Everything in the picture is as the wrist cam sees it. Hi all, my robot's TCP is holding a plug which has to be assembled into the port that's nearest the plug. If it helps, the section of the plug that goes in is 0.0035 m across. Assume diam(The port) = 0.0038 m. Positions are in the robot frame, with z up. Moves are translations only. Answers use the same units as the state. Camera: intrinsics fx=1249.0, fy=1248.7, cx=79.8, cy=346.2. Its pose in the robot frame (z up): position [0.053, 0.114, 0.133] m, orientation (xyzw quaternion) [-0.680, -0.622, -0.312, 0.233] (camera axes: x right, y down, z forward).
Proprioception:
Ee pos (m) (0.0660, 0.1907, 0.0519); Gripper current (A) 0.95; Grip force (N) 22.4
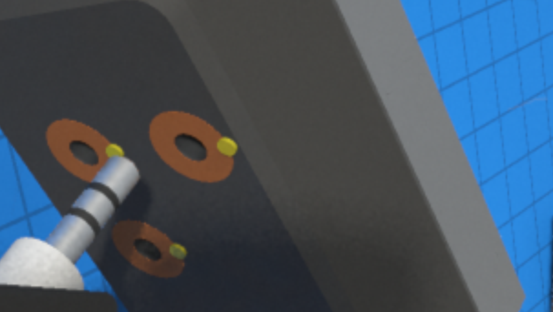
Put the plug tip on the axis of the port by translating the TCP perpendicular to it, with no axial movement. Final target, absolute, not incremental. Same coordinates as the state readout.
(0.0697, 0.1940, 0.0522)
